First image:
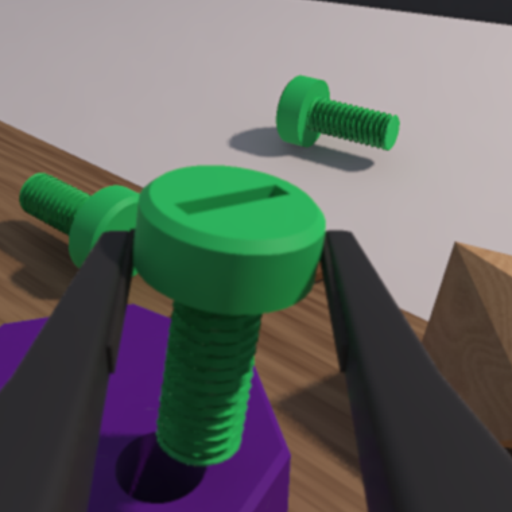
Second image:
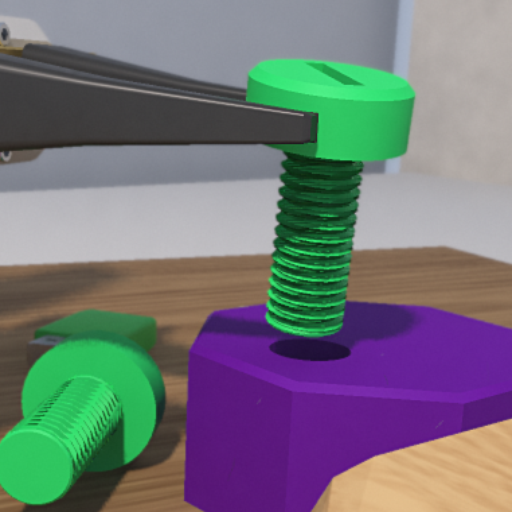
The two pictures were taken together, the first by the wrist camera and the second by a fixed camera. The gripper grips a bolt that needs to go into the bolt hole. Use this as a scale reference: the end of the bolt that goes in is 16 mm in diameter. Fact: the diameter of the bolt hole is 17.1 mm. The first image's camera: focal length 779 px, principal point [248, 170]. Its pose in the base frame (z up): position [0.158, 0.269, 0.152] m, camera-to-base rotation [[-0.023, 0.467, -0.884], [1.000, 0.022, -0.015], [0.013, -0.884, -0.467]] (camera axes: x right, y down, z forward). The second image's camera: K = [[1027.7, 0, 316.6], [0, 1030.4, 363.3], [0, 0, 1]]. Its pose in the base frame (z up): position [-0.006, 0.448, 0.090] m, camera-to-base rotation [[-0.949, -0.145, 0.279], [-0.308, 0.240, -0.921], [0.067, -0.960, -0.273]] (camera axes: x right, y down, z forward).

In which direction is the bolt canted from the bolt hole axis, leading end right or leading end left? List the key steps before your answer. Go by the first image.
Leading end at [198, 436]
30 mm back along its center line: [219, 297]
If it were straight, that would be at [194, 305]
The difference has a component of 25.4 px right
At about 5.97 px/mm, that's 25.4 / 5.97 = 4.3 mm
Its rear end leans asin(4.3 / 30) = 8° that way, so its leading end points left
Answer: left
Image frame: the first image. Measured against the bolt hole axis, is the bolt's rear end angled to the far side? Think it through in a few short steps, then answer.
If it were straight, the bolt would be seen about 43° from end-on
It's seen about 48° from end-on
Its rear end leans 48 - 43 = 5° to the far side, so its leading end points to the near side
Answer: yes
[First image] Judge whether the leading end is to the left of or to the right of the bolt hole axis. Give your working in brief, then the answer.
Leading end at [198, 436], bolt hole at [161, 465]
Gap along the axis ≈ 7.3 mm
Pushed straight in, it lands at [198, 464]
Its miss has a component of 37.8 px right
Scale that way ≈ 5.35 px/mm
Offset = 37.8 / 5.35 = 7.1 mm
Answer: right
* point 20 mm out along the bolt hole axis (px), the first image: [156, 385]
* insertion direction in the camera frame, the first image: [-0.01, 0.88, 0.47]
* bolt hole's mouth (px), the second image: [310, 349]
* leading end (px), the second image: [303, 322]
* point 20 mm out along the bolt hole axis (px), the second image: [316, 254]
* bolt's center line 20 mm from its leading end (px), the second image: [315, 226]
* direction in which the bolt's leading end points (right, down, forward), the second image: [-0.11, 0.90, 0.42]
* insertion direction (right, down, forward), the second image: [-0.07, 0.96, 0.27]
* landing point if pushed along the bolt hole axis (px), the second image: [301, 357]
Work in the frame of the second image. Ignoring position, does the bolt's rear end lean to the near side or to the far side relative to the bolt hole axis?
near side
